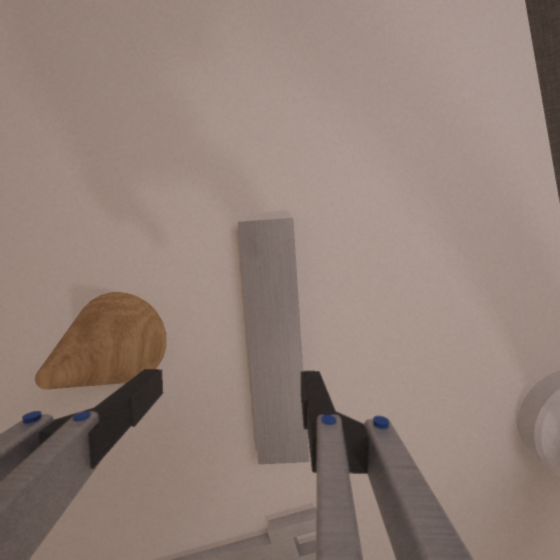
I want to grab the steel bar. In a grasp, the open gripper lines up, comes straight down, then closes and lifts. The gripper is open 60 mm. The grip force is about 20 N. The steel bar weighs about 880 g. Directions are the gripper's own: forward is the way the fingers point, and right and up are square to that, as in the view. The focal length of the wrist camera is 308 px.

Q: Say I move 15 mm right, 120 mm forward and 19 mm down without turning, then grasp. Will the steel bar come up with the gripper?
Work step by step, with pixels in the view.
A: Open fingertips: (240, 341) and (313, 341)
Their height above the table: 5 mm
Way in: clear.
The fingers overlap it by 8 mm from their tips.
Width at the pads: 43 mm
Once gripped, the pads press on it head-on.
Weight: about 880 g
Center of mass: (275, 344), 2 mm horizontally from the middle of where it's gripped
The pads can hold that.
Answer: Yes.
